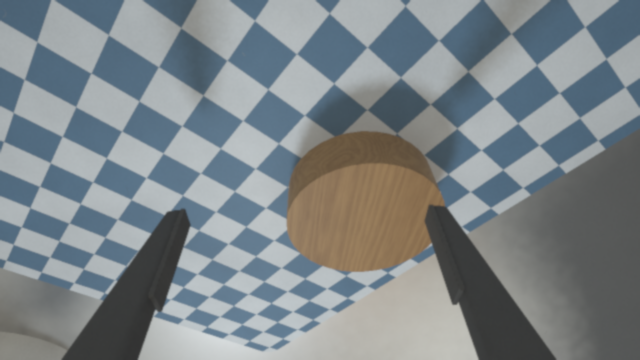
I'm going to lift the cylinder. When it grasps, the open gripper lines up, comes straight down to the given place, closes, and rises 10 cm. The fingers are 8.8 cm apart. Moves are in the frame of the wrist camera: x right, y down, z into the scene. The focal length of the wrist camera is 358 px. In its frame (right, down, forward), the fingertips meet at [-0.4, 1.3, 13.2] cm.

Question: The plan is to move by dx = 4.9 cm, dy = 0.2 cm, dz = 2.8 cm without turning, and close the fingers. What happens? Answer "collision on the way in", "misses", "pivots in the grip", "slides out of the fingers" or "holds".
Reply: collision on the way in

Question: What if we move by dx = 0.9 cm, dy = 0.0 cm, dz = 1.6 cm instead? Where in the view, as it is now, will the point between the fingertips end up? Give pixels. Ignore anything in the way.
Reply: [332, 210]

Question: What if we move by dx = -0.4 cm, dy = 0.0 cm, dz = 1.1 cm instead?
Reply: [298, 211]

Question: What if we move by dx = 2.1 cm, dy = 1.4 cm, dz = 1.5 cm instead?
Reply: [359, 245]
